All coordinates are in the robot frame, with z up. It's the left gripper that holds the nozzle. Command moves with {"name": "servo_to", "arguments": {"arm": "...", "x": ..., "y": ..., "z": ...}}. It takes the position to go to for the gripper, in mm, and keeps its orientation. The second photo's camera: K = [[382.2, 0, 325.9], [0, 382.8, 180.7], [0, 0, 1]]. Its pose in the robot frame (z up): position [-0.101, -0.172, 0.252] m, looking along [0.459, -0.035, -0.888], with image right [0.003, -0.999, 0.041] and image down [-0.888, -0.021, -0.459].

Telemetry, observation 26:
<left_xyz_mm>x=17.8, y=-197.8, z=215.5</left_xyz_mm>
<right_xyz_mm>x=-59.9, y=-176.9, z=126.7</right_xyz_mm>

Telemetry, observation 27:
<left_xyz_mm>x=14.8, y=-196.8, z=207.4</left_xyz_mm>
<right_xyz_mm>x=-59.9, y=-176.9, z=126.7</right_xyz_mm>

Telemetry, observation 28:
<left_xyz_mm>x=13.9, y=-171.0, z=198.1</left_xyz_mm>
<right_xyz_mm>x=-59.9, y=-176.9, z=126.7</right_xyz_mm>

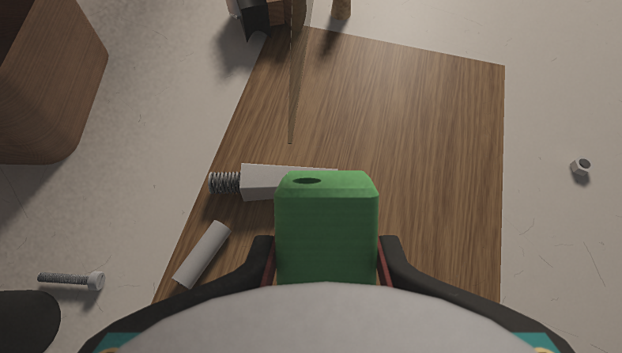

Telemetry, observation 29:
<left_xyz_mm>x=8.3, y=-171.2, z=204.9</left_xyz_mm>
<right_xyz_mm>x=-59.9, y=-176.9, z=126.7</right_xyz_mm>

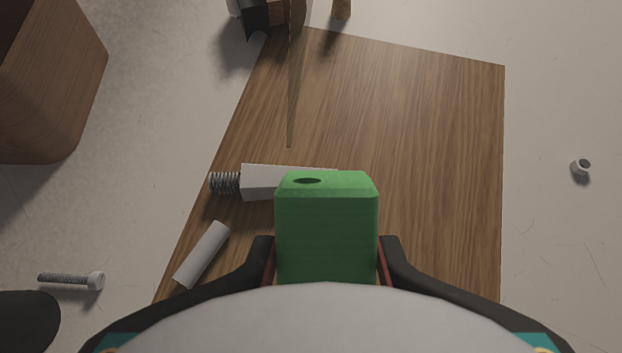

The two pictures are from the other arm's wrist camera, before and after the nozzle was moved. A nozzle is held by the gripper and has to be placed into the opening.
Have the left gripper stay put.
{"name": "servo_to", "arguments": {"arm": "left", "x": 8.3, "y": -171.2, "z": 204.9}}
